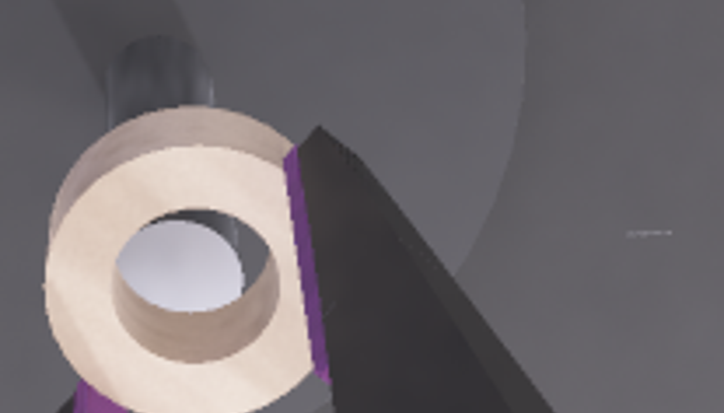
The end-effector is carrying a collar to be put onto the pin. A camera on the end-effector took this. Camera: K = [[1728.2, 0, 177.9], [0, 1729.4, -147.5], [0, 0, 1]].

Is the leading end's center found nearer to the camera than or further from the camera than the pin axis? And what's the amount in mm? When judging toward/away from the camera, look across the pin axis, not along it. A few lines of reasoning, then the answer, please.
Leading end at (191, 239), pin at (174, 282)
Gap along the axis ≈ 7.9 mm
Pushed straight on, it lands at (188, 204)
Its miss has a component of 76.2 px nearer to the camera
Scale that way ≈ 8.24 px/mm
Offset = 76.2 / 8.24 = 9.2 mm
Answer: Nearer, 9.2 mm
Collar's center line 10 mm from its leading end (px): (195, 284)
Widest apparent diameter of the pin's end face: 136 px
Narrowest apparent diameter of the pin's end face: 122 px
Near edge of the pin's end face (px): (168, 221)
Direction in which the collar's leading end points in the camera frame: [-0.03, -0.23, 0.97]
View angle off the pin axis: 29 deg
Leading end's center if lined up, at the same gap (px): (177, 319)
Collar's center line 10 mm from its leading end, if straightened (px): (197, 287)
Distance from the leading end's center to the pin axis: 9.5 mm
